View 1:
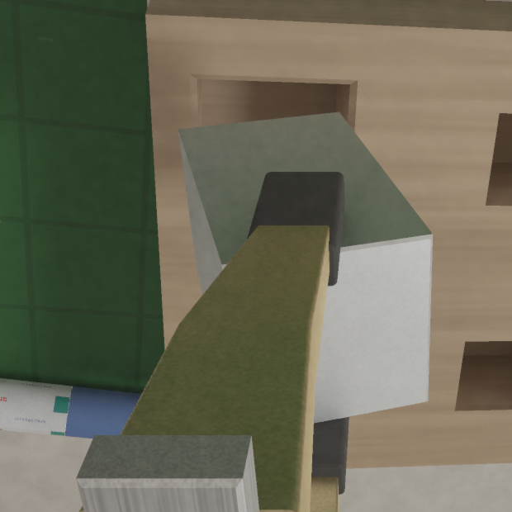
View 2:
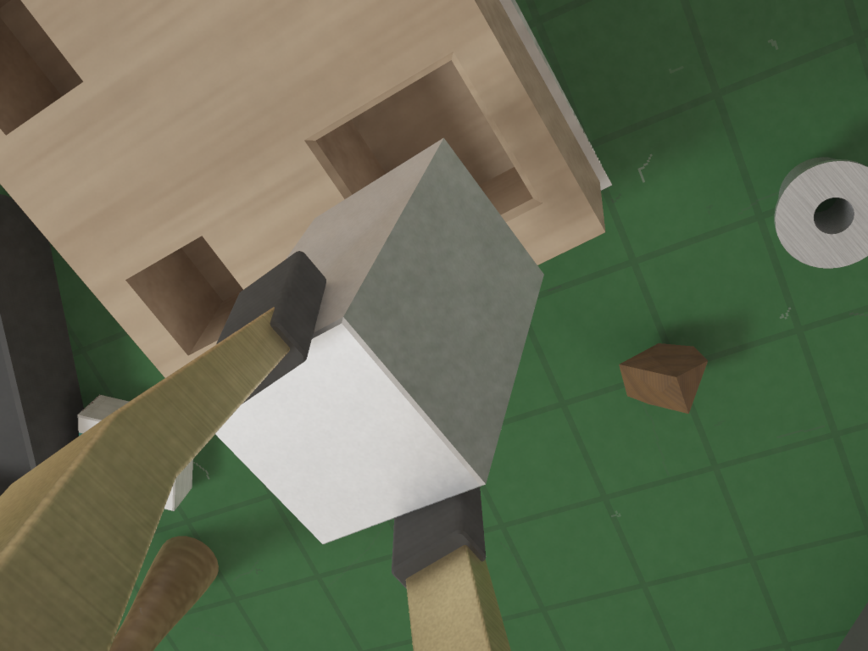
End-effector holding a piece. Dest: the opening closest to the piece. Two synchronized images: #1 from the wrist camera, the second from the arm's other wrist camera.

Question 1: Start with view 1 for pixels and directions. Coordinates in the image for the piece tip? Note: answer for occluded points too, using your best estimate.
(265, 193)
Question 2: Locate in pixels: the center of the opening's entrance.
(273, 155)
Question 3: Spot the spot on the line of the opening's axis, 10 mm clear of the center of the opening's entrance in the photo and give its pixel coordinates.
(274, 168)
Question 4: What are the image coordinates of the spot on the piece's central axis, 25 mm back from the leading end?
(285, 235)
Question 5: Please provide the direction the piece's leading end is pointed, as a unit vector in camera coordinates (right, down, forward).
[-0.30, -0.51, 0.80]
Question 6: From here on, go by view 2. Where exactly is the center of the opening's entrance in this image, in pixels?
(423, 172)
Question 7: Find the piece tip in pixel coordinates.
(428, 244)
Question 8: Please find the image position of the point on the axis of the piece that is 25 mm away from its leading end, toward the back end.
(401, 300)
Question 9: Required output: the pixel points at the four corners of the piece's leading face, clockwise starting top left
(319, 217), (443, 140), (540, 272), (415, 334)
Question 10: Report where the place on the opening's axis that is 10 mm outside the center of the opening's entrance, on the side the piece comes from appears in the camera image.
(419, 185)
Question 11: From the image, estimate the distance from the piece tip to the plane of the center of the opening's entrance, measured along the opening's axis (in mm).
40.7
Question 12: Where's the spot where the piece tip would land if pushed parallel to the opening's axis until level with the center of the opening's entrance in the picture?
(445, 182)
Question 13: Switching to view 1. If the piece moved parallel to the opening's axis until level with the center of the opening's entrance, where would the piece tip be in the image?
(262, 137)
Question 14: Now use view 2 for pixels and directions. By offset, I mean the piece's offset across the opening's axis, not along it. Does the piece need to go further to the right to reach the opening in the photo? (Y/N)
N
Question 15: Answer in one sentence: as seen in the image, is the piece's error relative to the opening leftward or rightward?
Its error is rightward.
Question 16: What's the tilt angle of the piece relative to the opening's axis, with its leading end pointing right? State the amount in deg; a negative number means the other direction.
6
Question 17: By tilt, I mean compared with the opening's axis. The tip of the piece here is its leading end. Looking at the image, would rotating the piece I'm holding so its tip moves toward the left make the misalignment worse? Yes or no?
No
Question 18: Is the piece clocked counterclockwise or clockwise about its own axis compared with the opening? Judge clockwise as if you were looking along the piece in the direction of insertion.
Counterclockwise
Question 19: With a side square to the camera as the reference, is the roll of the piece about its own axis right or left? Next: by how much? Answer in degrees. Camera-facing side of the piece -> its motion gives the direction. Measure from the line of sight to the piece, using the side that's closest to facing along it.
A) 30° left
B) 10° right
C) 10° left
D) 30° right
D
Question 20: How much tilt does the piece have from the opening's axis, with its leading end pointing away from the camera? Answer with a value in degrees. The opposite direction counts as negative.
-7
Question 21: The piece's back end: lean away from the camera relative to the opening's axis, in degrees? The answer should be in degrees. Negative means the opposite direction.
7
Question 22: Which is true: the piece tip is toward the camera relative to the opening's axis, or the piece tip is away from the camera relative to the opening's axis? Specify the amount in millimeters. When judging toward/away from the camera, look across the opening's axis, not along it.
1.2 mm away
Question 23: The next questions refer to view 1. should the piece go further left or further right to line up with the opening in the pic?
further right
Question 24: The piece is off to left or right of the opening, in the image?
Left
